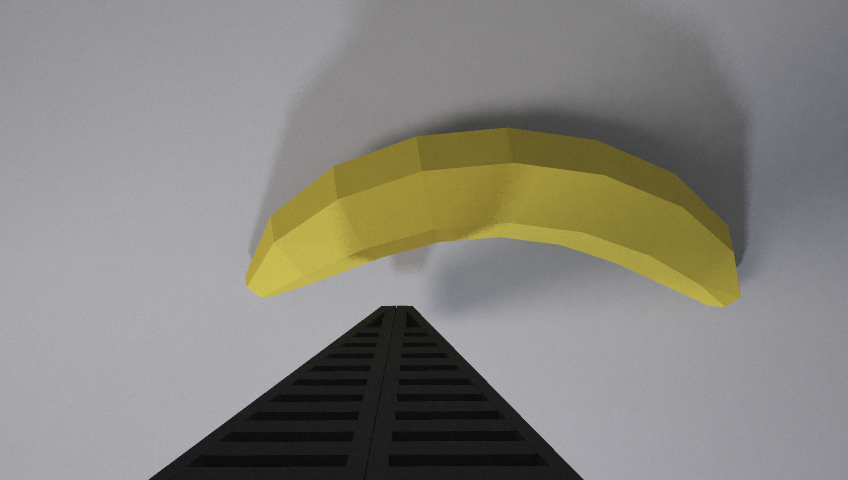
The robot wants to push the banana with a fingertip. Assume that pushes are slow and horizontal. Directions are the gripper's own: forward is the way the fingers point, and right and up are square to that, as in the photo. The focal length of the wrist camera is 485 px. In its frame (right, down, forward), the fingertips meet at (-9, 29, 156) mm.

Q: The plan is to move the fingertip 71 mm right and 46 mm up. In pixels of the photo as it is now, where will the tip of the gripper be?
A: (633, 189)

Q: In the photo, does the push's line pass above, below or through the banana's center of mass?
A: Below it

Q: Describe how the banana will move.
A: It slides, and turns counterclockwise by about 20° (seen from above).

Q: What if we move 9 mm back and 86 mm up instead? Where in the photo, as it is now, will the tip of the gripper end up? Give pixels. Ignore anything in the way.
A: (386, 38)

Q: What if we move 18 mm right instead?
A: (453, 330)

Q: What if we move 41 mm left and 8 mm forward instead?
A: (278, 320)
